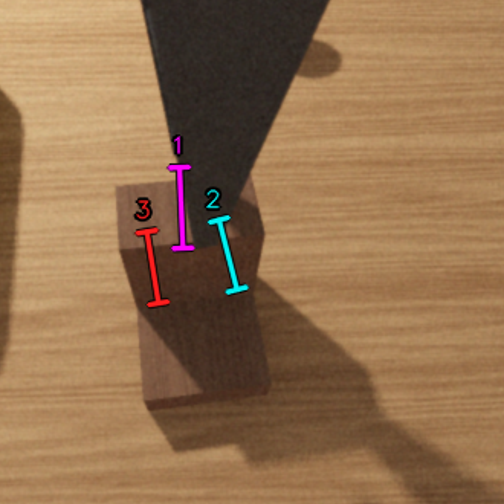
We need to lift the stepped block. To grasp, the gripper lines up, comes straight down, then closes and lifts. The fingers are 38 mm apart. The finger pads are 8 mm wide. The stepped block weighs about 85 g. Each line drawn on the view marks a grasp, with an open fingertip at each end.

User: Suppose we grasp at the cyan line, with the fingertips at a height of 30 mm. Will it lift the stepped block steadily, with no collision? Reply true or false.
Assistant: true
